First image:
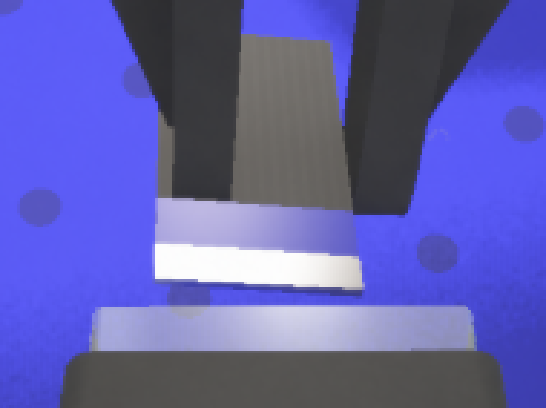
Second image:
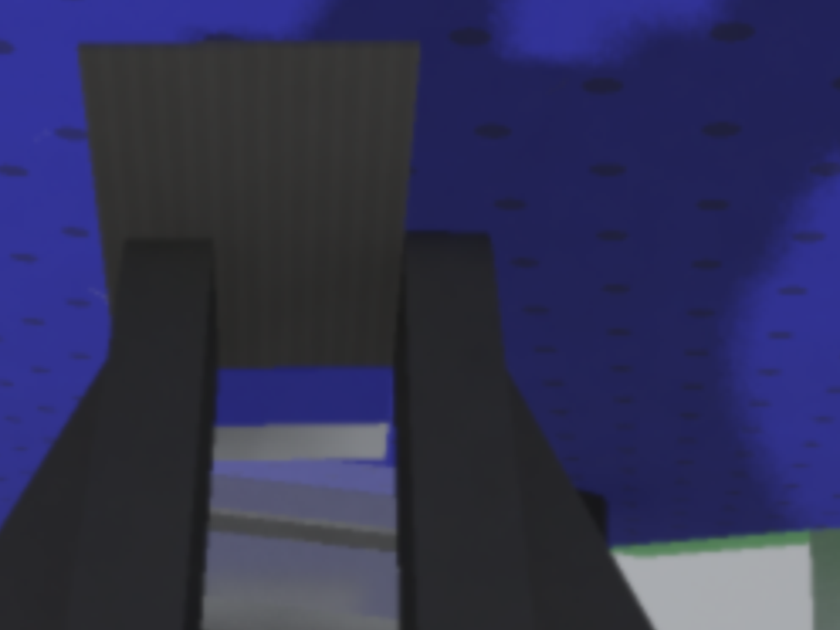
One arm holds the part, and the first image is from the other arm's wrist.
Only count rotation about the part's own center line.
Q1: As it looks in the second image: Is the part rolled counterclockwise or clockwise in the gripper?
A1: counterclockwise
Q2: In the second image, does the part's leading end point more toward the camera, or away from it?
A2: away
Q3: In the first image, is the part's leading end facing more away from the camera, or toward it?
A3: toward
